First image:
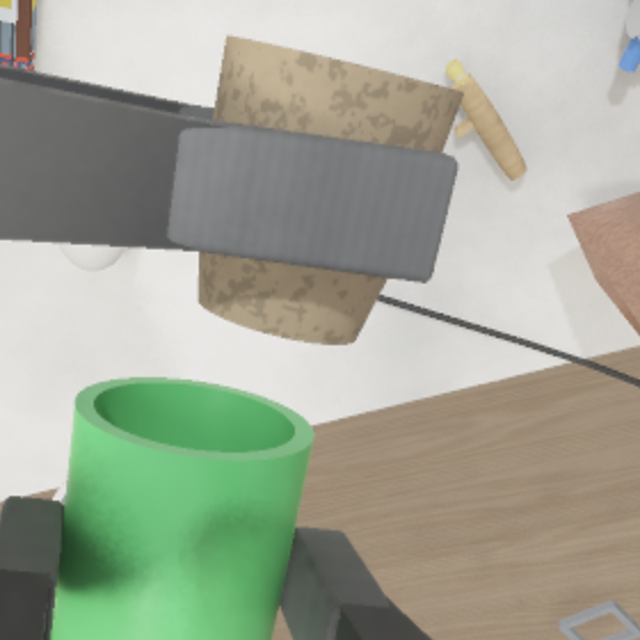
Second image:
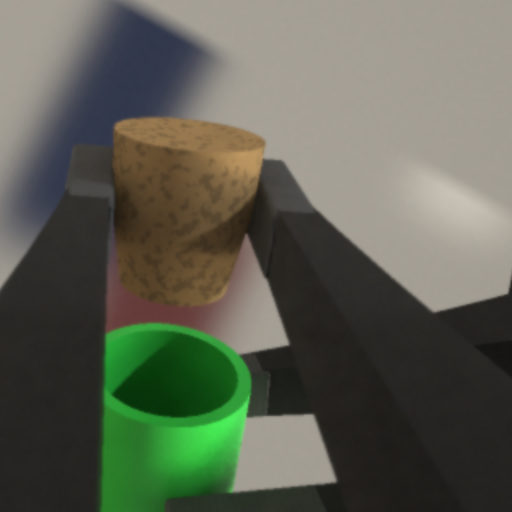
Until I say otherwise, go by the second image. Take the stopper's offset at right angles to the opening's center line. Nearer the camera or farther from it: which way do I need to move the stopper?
Nearer the camera.
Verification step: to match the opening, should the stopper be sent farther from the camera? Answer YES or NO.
NO
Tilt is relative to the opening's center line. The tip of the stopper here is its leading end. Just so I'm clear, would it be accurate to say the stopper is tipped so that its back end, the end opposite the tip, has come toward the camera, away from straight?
No
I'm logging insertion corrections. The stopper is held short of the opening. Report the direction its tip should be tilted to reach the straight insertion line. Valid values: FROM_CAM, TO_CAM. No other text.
FROM_CAM
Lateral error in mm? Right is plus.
-1 mm
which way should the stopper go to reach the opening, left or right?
right
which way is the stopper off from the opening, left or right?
left
